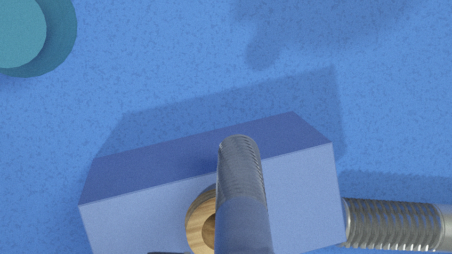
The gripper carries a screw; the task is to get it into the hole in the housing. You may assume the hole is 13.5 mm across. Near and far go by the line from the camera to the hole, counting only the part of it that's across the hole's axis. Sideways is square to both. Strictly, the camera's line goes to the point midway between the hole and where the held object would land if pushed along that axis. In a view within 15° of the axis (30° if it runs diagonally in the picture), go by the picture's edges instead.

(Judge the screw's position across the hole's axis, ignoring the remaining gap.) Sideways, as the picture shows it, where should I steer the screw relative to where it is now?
Further left
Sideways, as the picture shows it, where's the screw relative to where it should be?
Too far right
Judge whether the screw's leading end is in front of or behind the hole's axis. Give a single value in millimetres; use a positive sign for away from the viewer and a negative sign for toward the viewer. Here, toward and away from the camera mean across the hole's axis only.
-21.7
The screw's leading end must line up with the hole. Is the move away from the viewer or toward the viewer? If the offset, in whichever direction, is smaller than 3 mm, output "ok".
Away
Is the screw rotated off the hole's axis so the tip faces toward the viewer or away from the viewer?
Toward
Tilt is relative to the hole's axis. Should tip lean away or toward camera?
away
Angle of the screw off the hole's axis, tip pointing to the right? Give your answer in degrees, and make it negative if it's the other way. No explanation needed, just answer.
+11
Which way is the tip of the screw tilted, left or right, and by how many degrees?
Right, 11 degrees
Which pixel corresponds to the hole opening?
(224, 231)
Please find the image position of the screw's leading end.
(238, 152)
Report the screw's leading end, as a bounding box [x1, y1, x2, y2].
[218, 133, 258, 170]
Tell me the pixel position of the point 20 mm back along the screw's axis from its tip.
(240, 186)
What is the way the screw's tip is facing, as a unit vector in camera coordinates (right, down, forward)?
[0.00, -0.37, 0.93]
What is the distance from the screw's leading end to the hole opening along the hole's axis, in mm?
1.2
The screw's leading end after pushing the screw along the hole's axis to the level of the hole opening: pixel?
(237, 151)
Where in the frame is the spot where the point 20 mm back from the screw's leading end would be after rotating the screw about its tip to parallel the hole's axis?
(253, 177)
